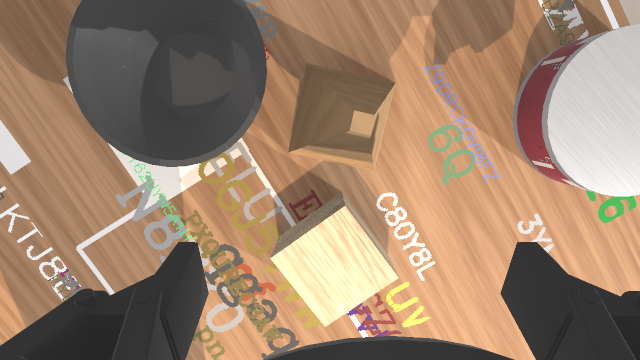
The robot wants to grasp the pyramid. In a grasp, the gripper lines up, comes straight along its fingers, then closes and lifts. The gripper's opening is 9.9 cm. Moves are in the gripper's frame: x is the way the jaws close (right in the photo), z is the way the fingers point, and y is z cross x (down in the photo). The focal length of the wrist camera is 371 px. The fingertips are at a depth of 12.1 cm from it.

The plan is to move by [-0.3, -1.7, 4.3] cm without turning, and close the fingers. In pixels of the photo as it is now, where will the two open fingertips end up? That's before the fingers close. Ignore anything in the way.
[217, 161] and [464, 160]

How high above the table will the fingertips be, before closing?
7.7 cm

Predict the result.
It's held firmly, and lifts cleanly.

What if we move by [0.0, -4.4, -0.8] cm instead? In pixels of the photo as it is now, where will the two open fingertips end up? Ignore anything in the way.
[166, 161] and [565, 159]
